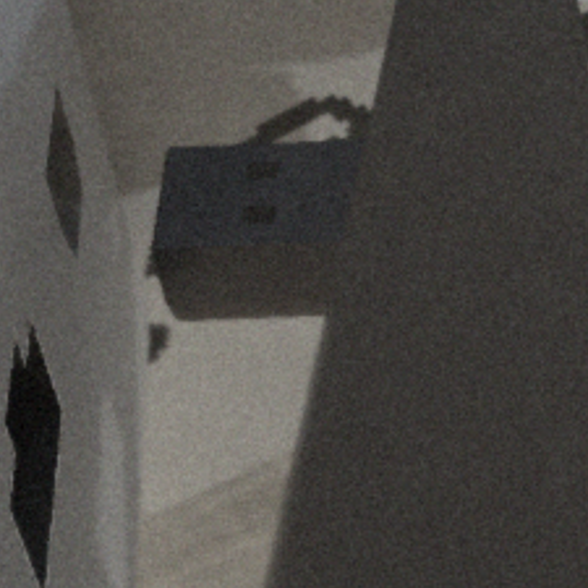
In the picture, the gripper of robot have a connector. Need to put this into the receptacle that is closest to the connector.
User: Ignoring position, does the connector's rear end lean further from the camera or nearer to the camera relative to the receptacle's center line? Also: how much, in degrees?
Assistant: nearer, 3°
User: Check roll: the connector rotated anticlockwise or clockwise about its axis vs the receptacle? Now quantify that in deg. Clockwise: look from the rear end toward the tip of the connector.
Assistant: anticlockwise, 2°
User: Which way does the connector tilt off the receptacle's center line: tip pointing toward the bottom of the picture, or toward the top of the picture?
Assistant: up
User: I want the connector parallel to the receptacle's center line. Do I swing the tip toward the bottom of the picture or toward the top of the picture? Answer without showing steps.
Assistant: down
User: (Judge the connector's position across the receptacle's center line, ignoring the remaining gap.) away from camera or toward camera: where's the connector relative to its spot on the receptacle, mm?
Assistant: toward camera, 2.1 mm
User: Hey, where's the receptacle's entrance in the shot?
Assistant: (65, 177)
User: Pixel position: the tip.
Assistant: (168, 242)
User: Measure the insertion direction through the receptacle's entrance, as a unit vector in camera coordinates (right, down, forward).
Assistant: [-0.99, 0.11, -0.06]
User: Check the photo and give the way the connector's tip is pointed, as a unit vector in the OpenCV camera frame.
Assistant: [-1.00, 0.04, -0.01]
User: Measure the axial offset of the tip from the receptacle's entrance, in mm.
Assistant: 5.7 mm
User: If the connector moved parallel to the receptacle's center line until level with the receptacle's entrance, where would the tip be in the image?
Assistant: (67, 253)
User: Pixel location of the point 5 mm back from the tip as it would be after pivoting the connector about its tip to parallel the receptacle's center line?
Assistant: (257, 233)
